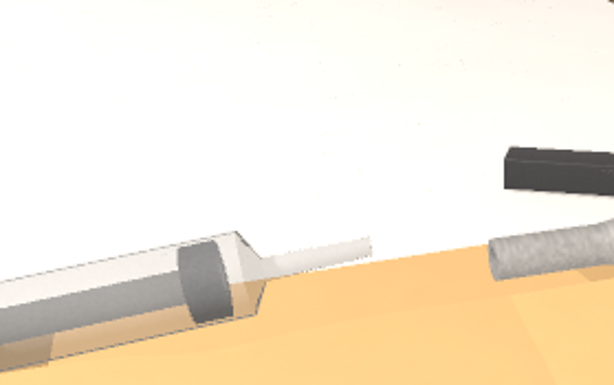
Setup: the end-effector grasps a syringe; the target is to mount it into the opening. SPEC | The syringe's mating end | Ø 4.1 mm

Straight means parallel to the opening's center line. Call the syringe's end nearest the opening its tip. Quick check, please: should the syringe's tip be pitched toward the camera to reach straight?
No
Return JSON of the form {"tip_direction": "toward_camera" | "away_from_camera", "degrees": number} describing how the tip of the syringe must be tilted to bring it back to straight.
{"tip_direction": "away_from_camera", "degrees": 4.3}
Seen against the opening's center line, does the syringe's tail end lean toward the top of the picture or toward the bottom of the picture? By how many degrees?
down, 4.2°
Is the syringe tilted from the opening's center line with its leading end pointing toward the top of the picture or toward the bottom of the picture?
up
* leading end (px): [371, 246]
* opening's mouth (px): [493, 259]
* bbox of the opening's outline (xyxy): [490, 247, 496, 272]
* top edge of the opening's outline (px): [491, 247]
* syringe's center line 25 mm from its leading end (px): [227, 277]
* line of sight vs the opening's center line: 77.6°
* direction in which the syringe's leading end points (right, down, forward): [0.97, -0.22, 0.08]
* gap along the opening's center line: 21 mm
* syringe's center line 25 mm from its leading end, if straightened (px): [224, 266]
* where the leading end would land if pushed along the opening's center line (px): [490, 229]
